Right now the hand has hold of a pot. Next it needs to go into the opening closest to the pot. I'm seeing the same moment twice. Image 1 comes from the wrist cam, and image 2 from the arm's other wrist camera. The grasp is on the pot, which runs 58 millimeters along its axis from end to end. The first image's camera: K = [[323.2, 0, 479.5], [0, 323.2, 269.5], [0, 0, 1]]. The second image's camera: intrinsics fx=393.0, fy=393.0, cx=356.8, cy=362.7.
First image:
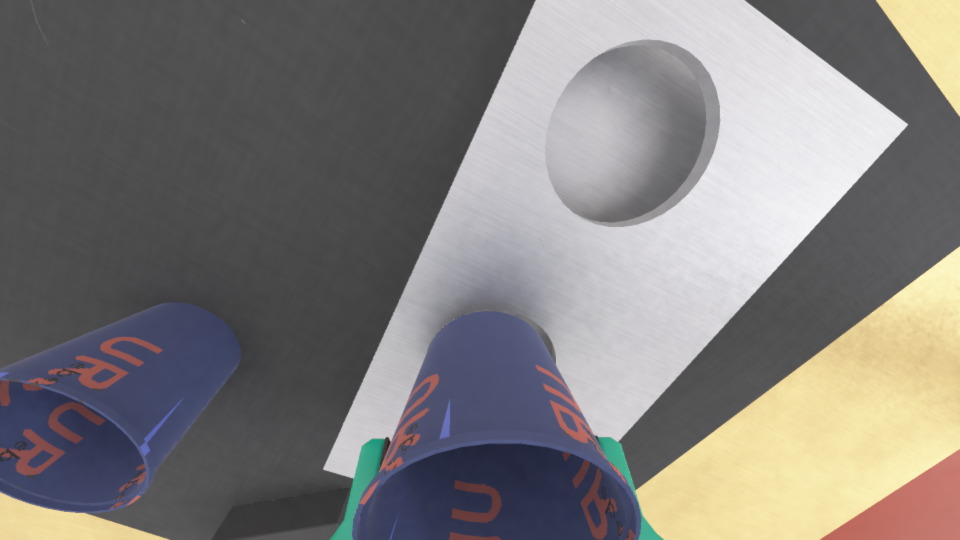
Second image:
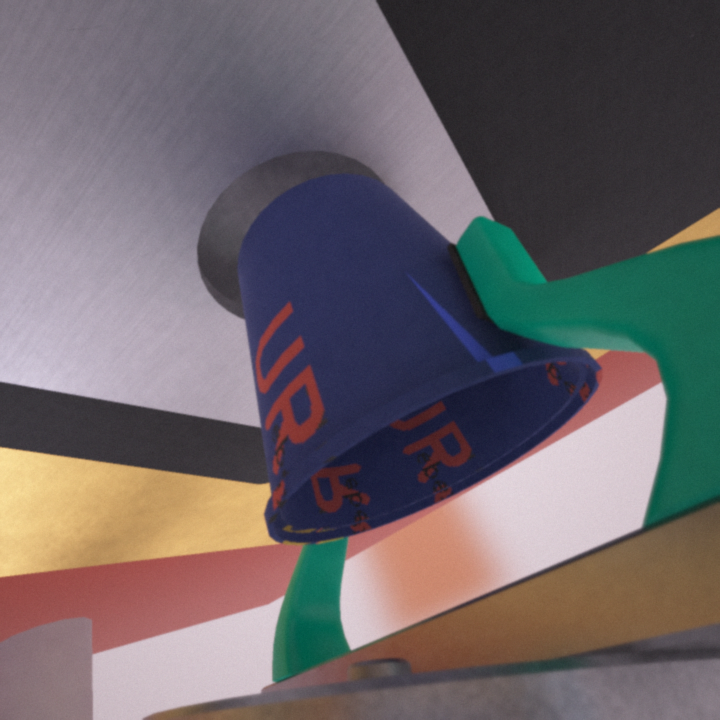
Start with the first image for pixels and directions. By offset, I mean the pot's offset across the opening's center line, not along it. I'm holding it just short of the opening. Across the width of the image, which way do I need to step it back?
To the right.
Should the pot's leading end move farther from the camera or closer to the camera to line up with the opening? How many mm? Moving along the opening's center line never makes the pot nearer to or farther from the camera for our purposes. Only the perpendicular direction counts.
4.9 mm farther
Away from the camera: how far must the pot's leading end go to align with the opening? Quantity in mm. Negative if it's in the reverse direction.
4.9
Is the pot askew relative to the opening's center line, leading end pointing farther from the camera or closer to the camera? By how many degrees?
0°
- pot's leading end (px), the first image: (486, 363)
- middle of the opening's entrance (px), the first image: (490, 366)
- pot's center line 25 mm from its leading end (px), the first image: (490, 416)
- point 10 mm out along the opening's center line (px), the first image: (492, 384)
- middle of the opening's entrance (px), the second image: (305, 254)
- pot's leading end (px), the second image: (329, 262)
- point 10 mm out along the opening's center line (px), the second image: (317, 280)
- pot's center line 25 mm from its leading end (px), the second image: (367, 333)
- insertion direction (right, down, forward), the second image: [-0.37, -0.77, 0.52]
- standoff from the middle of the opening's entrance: 4.3 mm
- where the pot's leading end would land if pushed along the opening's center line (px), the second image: (324, 251)
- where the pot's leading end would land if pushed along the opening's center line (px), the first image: (486, 356)
